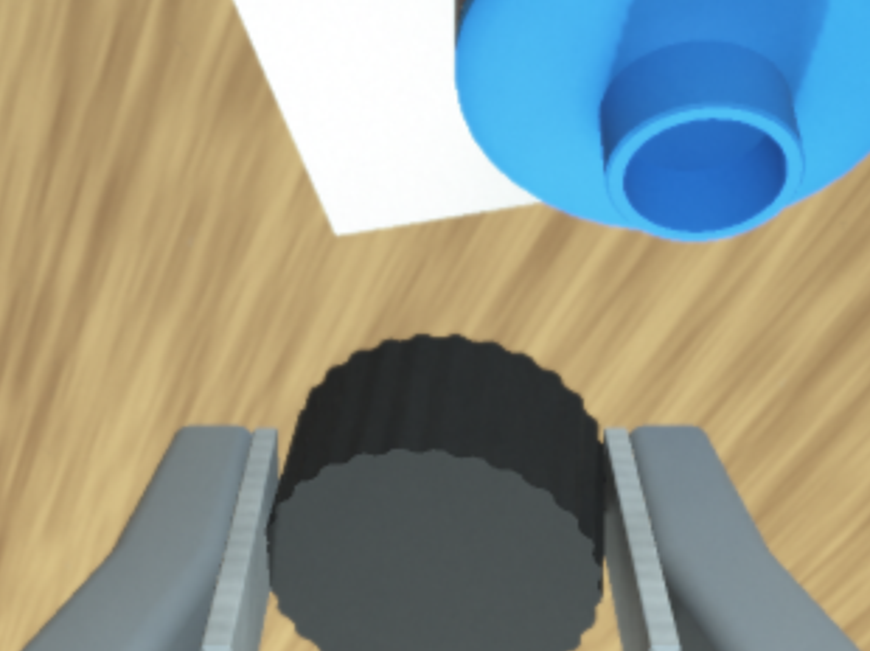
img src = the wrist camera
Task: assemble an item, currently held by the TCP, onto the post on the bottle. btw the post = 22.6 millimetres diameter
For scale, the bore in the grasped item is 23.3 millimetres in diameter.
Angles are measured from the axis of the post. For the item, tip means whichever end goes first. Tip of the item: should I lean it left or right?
Left.
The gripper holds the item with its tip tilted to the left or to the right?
The tip is tilted to the right.
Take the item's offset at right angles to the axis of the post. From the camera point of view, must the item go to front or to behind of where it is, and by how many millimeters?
To behind, 7.4 mm
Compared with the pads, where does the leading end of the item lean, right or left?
right
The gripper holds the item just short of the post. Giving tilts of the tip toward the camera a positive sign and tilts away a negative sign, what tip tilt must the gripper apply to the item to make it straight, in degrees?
+14°
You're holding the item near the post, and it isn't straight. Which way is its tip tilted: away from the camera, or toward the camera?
away
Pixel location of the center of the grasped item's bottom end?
(449, 457)
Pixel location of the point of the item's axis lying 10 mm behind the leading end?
(437, 536)
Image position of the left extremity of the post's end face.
(609, 185)
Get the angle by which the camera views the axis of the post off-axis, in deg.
47
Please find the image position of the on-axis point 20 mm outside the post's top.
(727, 316)
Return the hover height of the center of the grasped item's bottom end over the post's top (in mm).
40.1
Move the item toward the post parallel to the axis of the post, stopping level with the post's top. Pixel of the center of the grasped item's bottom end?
(449, 151)
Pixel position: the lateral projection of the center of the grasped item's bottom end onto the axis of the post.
(754, 482)
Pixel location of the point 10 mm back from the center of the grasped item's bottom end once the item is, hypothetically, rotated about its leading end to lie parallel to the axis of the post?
(449, 553)
